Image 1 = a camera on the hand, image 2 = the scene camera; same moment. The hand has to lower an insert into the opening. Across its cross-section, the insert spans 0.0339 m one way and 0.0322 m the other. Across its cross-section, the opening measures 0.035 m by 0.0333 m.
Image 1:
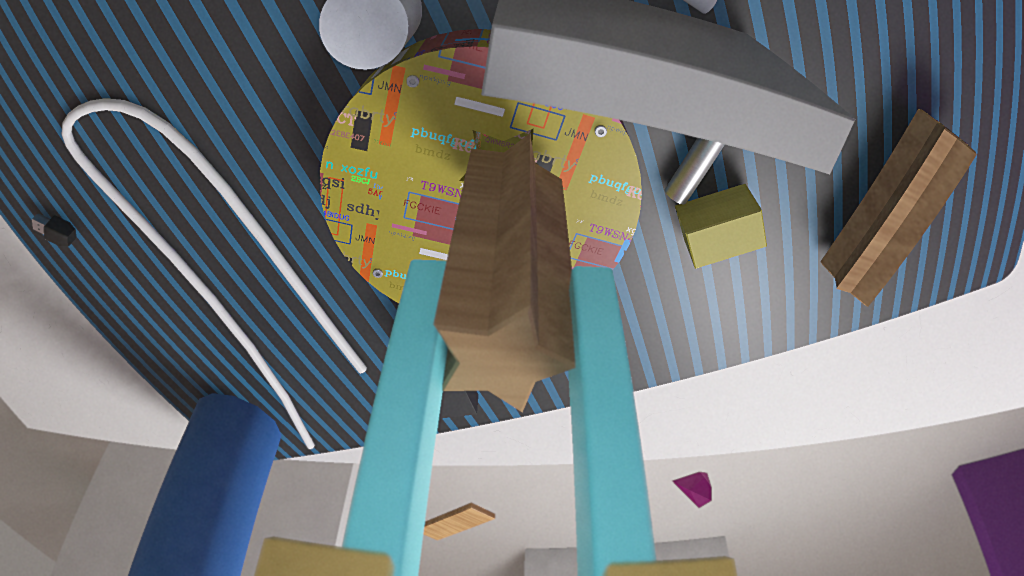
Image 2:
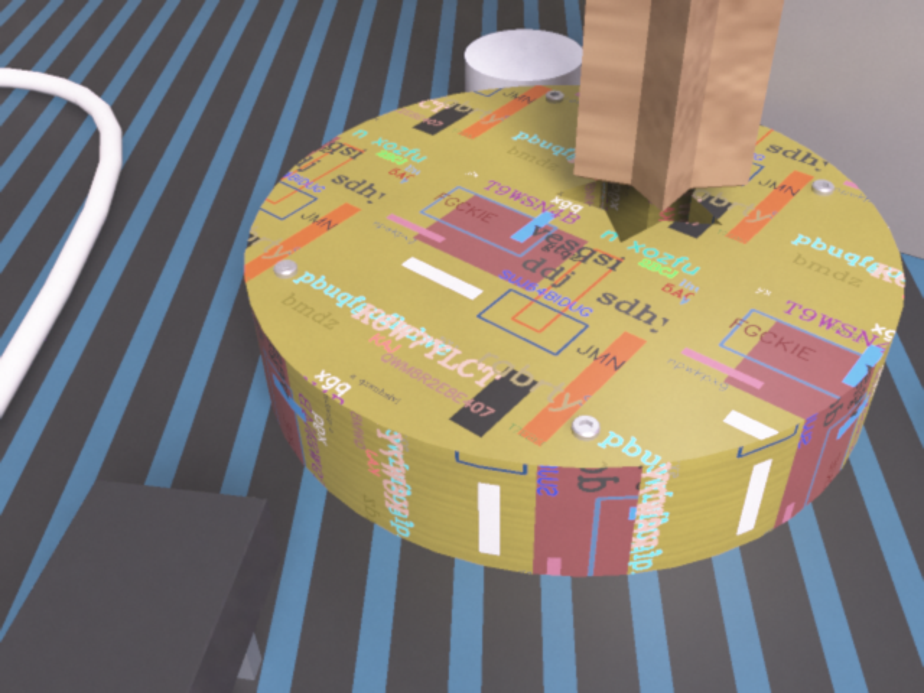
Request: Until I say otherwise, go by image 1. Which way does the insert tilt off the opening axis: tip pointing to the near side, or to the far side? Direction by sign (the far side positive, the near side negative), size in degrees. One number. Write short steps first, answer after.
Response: If it were straight, the insert would be seen about 28° from end-on
It's seen about 26° from end-on
Its back end leans 28 - 26 = 2° to the near side, so its tip points to the far side
Answer: 2

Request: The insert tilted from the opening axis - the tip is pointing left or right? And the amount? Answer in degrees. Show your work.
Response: Tip at x=512, y=175
50 mm back along its center line: x=507, y=254
If it were straight, that would be at x=507, y=260
The difference has a component of 0.7 px left
At about 3.56 px/mm, that's 0.7 / 3.56 = 0.2 mm
Its back end leans asin(0.2 / 50) = 0° that way
Answer: 0°

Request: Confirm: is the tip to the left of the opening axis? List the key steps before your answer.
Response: Tip at x=512, y=175, opening at x=504, y=165
Gap along the axis ≈ 6.8 mm
Pushed straight in, it lands at x=512, y=167
Its miss has a component of 7.5 px right
Scale that way ≈ 2.73 px/mm
Offset = 7.5 / 2.73 = 2.7 mm
Answer: No

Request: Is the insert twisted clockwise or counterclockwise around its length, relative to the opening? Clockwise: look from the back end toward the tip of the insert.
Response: Counterclockwise
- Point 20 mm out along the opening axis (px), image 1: x=502, y=193
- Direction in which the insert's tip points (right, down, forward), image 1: [0.04, -0.63, 0.78]
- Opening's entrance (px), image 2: x=642, y=194
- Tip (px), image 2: x=658, y=169
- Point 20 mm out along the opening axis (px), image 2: x=652, y=106
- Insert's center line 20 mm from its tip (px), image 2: x=671, y=75
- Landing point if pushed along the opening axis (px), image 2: x=655, y=198

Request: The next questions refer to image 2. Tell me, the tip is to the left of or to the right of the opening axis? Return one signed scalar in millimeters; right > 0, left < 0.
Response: 2.6
